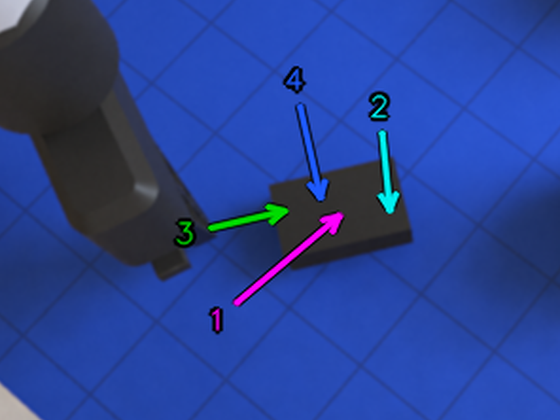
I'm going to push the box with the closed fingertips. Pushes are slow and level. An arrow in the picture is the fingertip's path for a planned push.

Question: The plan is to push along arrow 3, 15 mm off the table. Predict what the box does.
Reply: It slides along with almost no turn.
